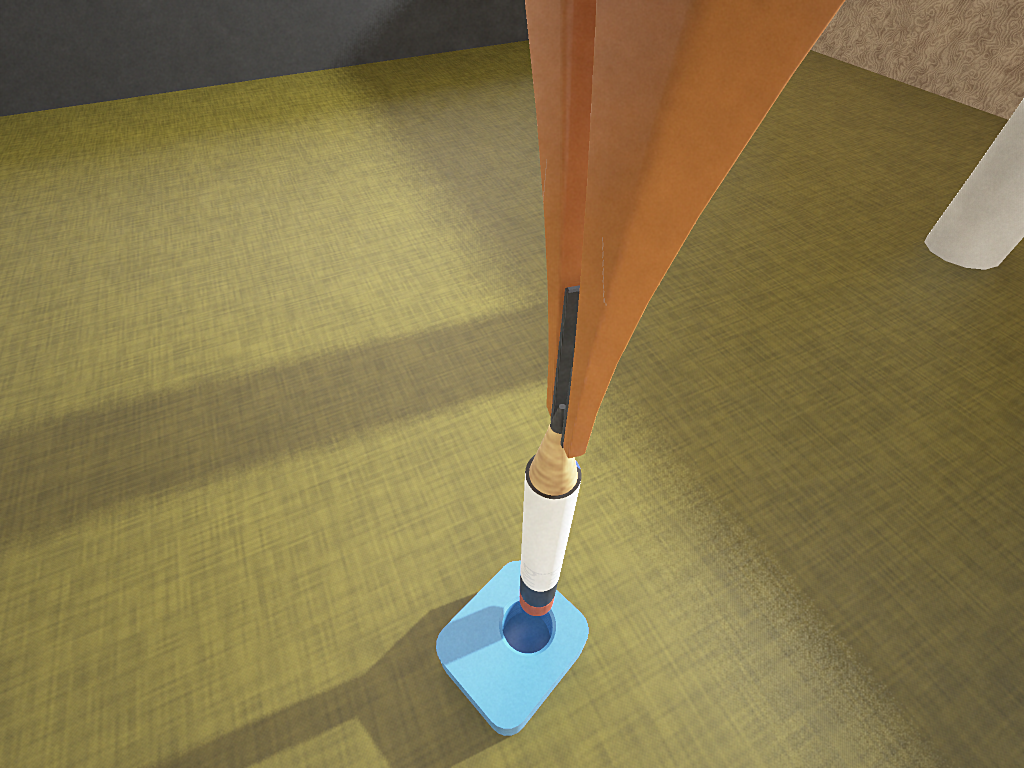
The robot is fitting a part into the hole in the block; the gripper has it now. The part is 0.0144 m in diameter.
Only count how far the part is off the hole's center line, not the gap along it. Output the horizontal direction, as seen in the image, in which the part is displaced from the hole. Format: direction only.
right
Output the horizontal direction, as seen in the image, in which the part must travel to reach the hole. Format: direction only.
left
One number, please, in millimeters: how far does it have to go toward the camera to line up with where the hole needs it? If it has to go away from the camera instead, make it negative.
+7.9 mm
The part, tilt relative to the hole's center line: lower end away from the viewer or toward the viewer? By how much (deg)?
away, 1.3°
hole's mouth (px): [527, 624]
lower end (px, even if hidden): [536, 598]
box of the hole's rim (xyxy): [502, 598, 552, 652]
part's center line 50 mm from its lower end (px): [542, 553]
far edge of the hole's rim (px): [530, 598]
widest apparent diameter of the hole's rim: 55 px
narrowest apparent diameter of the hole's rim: 50 px
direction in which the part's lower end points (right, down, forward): [0.00, 0.64, 0.77]
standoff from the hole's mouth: 9.8 mm
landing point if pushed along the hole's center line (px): [535, 605]
